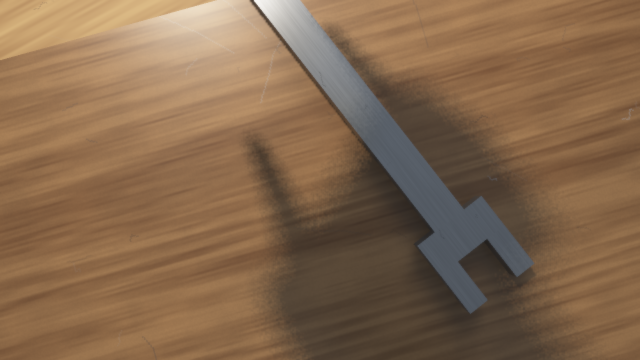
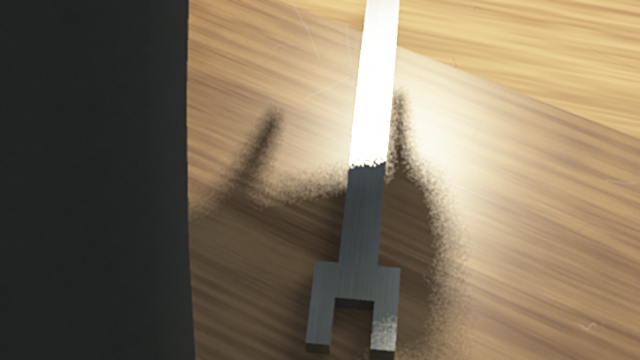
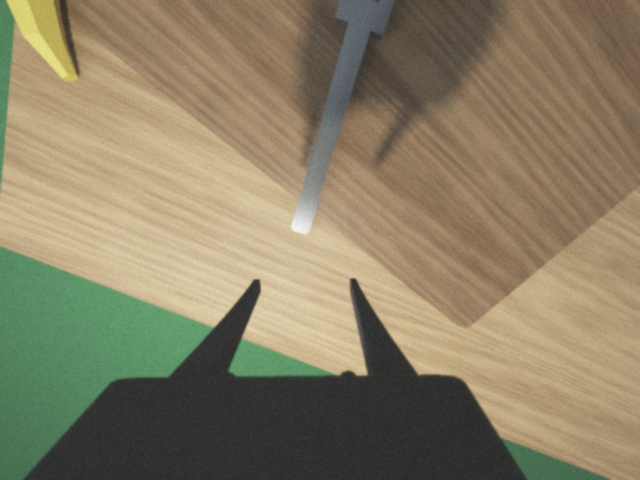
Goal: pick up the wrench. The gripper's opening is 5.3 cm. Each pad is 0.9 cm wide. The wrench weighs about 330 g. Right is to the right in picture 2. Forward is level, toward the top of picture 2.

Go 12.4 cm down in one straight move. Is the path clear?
No
